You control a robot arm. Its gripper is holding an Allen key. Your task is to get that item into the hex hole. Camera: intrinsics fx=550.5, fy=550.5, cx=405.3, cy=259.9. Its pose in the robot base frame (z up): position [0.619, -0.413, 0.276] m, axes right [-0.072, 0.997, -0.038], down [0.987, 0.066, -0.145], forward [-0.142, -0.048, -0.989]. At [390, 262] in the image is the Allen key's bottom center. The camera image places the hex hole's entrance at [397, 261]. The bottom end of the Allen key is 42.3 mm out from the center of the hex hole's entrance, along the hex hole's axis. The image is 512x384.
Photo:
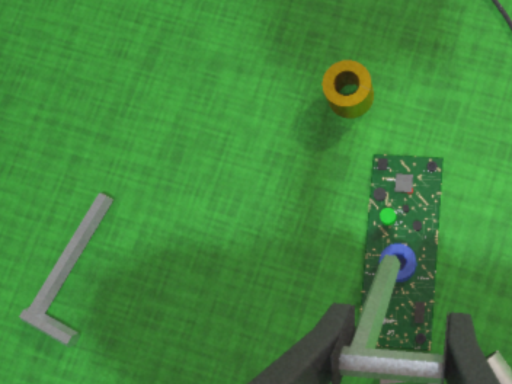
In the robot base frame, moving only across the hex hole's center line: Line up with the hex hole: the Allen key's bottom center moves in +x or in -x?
-x
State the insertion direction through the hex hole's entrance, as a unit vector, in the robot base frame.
[0.00, 0.00, -1.00]
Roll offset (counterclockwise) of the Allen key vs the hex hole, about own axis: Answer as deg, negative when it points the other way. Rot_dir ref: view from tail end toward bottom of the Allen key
0
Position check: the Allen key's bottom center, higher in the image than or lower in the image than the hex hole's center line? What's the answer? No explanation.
Lower
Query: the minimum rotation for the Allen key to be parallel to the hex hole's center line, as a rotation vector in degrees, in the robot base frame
[-3, -32, 0]
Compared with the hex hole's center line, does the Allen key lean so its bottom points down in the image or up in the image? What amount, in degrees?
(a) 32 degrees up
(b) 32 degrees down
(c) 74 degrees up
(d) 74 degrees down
a
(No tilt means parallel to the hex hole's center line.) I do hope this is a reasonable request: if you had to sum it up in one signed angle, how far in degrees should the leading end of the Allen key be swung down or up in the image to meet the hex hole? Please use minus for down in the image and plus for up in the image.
-32°
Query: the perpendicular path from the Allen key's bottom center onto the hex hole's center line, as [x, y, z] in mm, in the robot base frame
[-6.6, 0.1, 0.0]
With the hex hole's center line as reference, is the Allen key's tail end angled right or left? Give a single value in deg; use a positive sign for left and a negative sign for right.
5
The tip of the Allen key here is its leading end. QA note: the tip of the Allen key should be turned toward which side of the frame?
Left
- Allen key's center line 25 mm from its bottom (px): [380, 290]
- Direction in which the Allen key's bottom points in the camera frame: [0.11, -0.40, 0.91]
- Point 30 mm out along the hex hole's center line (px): [393, 251]
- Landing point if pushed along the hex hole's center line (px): [396, 275]
